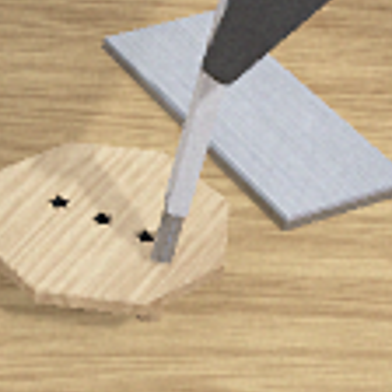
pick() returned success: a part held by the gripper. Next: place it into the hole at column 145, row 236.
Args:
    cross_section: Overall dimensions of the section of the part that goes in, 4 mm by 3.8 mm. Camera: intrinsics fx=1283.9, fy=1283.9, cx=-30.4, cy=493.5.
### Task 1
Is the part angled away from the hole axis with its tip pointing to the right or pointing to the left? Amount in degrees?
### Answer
7° left
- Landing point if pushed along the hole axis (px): (159, 263)
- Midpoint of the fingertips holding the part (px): (216, 62)
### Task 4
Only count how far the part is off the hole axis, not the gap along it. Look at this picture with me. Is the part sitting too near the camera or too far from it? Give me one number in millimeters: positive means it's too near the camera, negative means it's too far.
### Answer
+7.2 mm
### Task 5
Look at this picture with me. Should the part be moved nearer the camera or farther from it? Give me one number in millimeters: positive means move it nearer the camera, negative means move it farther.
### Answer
-7.2 mm
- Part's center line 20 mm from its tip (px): (190, 155)
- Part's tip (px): (160, 260)
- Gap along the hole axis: 0.7 mm
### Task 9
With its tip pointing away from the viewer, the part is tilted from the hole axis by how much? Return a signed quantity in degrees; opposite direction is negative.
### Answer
-14
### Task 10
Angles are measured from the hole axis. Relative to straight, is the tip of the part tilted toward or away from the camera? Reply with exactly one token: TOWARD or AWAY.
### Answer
TOWARD
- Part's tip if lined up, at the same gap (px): (145, 233)
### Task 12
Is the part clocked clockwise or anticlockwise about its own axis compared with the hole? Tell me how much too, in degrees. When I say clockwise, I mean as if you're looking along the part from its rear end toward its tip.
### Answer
Hard to tell from this view: somewhere between 20° clockwise and 39° anticlockwise. A closer look or another angle would help.
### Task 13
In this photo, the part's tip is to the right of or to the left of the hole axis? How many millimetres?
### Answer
3.3 mm right
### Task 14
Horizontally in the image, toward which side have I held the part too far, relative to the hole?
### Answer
The right.
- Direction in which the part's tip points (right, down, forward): [-0.17, 0.79, 0.59]
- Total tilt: 15°
